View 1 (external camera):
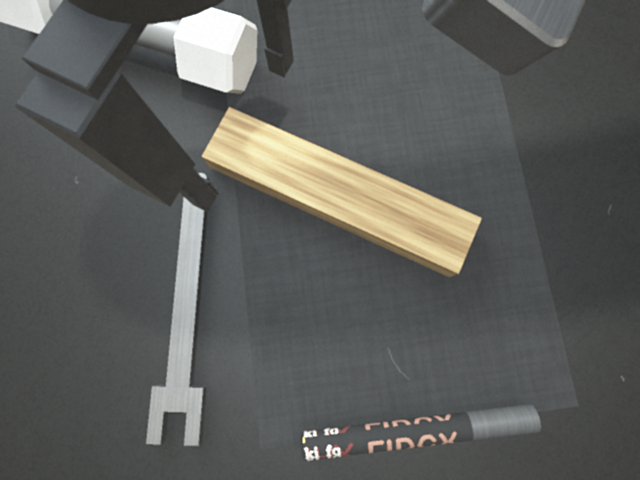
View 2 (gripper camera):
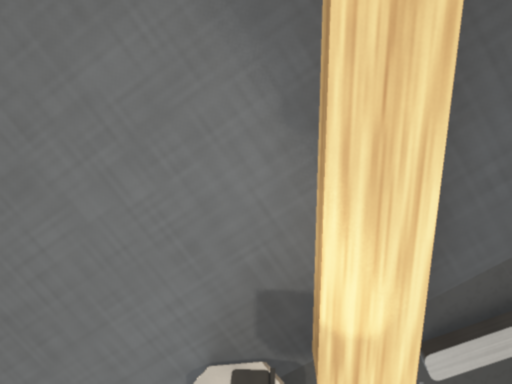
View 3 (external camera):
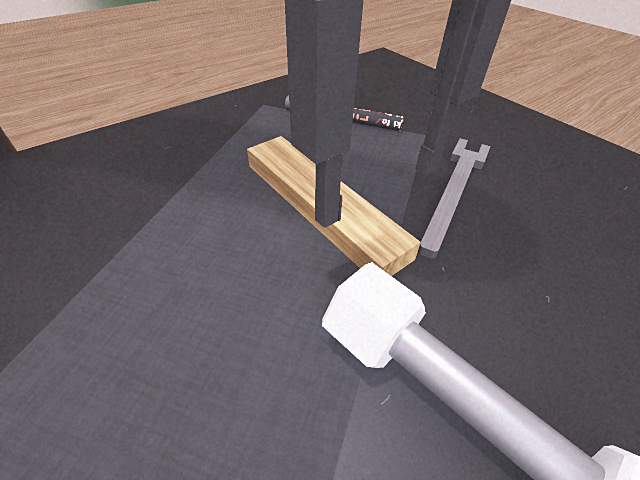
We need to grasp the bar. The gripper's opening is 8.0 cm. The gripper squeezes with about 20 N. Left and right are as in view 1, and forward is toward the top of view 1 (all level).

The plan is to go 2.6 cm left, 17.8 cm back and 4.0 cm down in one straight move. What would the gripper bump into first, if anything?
Nothing
